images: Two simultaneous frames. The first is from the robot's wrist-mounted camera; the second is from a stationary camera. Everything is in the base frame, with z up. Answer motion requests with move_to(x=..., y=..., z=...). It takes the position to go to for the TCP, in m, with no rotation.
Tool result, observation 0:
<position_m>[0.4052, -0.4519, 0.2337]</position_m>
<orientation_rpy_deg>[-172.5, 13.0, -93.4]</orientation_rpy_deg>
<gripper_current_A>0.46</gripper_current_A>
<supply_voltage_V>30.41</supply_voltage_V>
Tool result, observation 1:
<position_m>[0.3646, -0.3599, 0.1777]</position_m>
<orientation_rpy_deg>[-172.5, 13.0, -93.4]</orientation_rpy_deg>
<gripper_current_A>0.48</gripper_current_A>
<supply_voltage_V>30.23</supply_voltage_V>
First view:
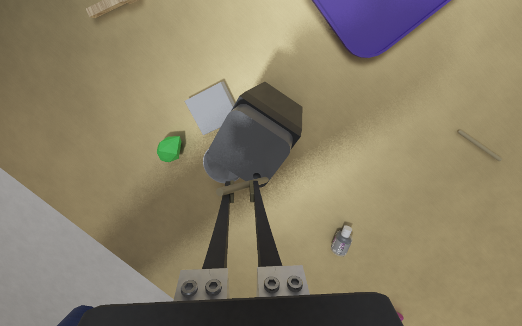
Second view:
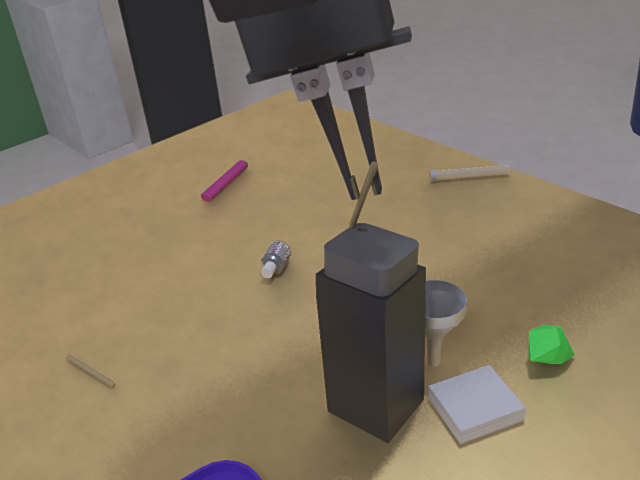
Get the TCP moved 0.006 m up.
move_to(x=0.3646, y=-0.3599, z=0.1837)
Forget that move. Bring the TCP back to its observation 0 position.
move_to(x=0.4052, y=-0.4519, z=0.2337)
